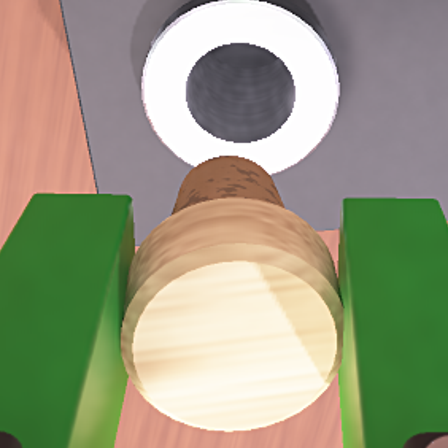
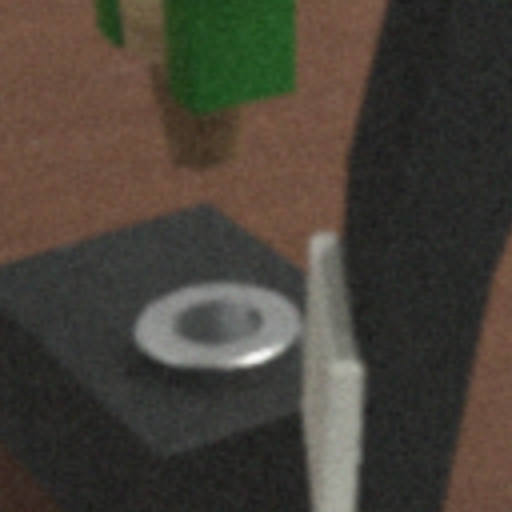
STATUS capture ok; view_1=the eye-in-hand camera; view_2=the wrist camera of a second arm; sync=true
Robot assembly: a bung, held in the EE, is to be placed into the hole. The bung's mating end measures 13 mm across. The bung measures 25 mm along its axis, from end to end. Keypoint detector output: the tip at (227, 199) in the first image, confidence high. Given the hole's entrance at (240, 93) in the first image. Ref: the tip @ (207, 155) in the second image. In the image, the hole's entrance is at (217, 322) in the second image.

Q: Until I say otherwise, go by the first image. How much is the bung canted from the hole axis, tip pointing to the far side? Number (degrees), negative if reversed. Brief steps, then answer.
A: Tip at (227, 199)
20 mm back along its center line: (233, 313)
If it were straight, that would be at (216, 319)
The difference has a component of 6.7 px to the near side
At about 9.85 px/mm, that's 6.7 / 9.85 = 0.7 mm
Its back end leans asin(0.7 / 20) = 2° that way, so its tip points to the far side
Answer: 2
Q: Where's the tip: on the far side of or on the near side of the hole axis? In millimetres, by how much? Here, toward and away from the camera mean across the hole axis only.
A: 0.0 mm
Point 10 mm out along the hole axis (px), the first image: (237, 130)
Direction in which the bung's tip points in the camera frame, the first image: [-0.11, -0.41, 0.90]
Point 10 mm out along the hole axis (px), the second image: (213, 260)
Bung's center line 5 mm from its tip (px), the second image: (203, 120)
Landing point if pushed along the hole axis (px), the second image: (217, 323)
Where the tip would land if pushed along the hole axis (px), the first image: (238, 93)
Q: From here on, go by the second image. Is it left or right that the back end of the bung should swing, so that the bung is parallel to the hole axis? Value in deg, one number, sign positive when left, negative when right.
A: -3
